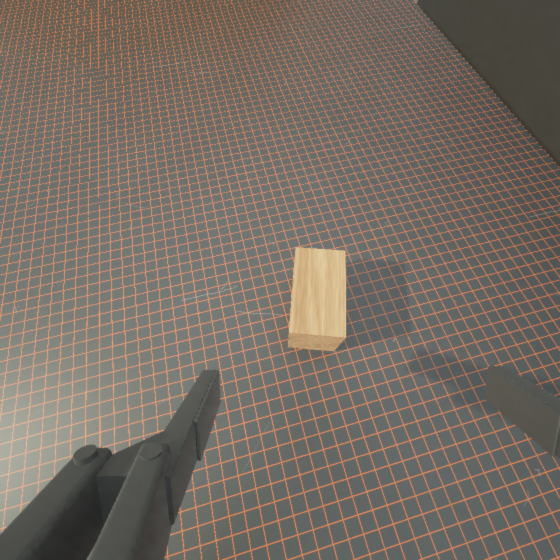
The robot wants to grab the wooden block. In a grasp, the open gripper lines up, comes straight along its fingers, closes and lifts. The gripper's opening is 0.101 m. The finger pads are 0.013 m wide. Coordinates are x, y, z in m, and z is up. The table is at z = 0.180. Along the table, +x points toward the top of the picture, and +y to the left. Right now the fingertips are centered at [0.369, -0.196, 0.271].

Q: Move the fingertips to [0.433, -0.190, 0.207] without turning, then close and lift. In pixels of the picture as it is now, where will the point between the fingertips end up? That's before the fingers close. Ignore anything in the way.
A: [313, 290]

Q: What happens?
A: It's held firmly, and lifts cleanly.
